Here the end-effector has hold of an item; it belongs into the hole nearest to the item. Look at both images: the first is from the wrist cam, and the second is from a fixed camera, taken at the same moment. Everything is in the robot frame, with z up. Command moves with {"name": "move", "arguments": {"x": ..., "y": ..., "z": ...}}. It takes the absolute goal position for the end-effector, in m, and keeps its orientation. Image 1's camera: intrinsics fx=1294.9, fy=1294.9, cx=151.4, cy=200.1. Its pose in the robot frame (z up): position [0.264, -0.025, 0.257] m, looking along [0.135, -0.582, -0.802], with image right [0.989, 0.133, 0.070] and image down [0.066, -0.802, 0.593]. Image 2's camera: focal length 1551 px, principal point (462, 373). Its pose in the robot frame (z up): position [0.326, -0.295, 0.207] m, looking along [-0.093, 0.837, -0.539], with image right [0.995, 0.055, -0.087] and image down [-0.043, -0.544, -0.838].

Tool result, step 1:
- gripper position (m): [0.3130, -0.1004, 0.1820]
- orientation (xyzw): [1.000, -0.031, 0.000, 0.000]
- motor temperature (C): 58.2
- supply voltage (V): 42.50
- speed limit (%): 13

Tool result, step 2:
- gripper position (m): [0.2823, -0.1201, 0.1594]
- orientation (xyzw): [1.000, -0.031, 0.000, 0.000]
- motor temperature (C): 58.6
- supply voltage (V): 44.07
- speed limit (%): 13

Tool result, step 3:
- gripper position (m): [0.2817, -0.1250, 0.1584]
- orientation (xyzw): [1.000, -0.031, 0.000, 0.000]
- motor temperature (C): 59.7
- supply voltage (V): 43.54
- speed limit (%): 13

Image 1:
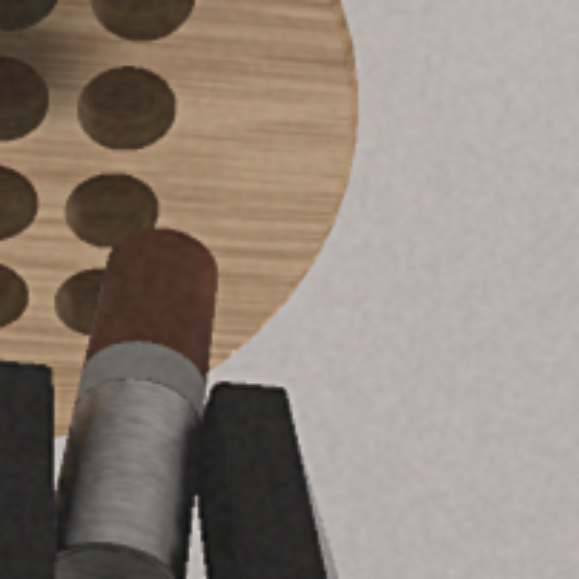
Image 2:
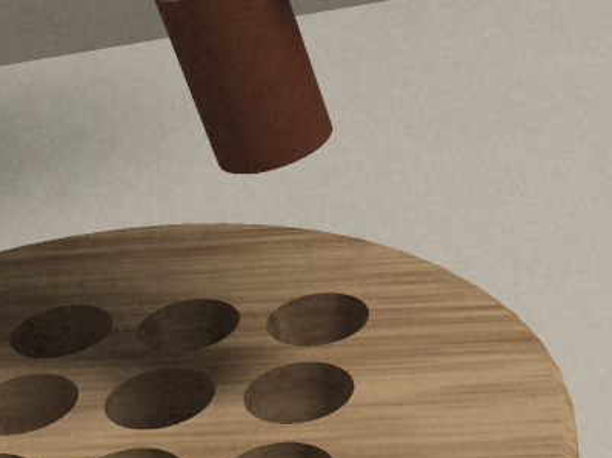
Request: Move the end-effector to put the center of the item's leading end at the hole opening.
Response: {"name": "move", "arguments": {"x": 0.2790, "y": -0.1238, "z": 0.1227}}
